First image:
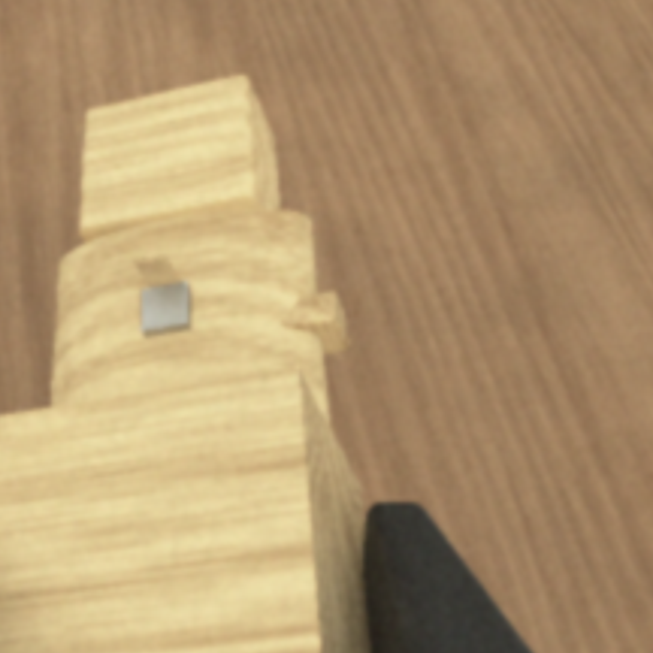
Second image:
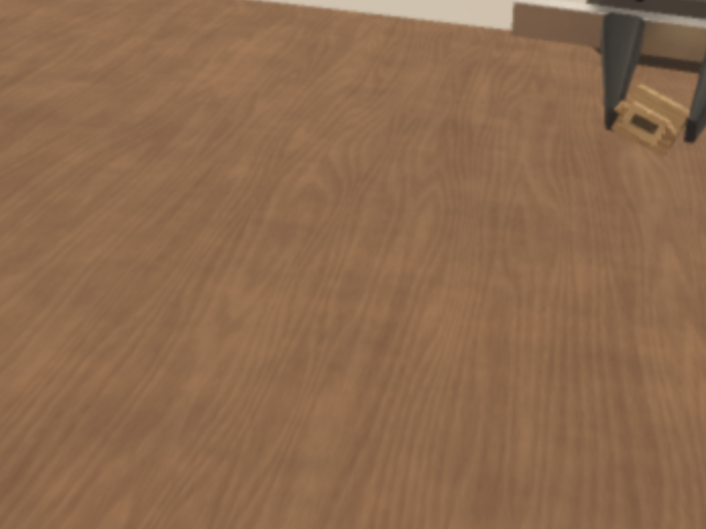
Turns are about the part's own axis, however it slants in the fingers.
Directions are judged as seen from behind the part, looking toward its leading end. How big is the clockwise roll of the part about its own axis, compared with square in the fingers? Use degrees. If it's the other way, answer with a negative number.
-20.3

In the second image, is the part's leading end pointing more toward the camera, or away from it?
Toward
